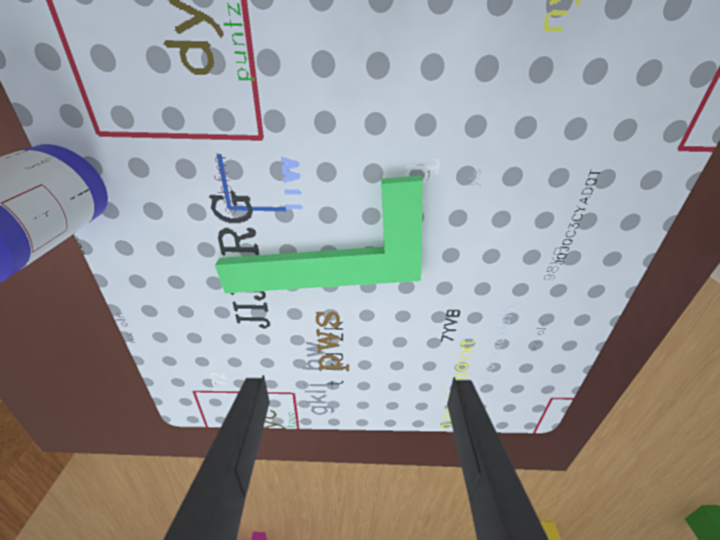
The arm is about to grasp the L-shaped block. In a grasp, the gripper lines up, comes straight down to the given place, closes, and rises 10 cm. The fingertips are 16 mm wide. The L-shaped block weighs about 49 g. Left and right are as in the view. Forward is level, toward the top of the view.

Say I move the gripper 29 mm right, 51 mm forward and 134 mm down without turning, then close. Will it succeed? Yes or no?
No

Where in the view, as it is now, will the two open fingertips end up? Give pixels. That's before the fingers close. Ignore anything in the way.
(351, 156) and (463, 158)

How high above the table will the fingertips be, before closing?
5 mm

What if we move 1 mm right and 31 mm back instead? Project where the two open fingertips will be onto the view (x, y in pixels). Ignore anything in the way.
(279, 435) and (441, 437)

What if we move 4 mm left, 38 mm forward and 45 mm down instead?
(269, 244) and (430, 246)

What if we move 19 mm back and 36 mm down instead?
(289, 352) and (429, 354)

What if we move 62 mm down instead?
(293, 290) and (425, 292)
